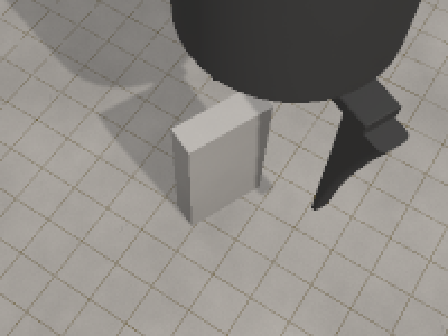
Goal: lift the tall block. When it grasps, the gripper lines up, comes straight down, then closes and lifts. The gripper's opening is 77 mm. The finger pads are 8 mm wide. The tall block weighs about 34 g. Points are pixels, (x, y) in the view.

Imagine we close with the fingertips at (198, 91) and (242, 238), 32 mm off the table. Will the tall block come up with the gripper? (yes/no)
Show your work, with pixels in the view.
Way in: clear.
The fingers overlap it by 41 mm from their tips.
Width at the pads: 15 mm
Once gripped, the pads press on it head-on.
Weight: about 34 g
Center of mass: (220, 161), 0 mm horizontally from the middle of where it's gripped
The pads can hold that.
Answer: yes
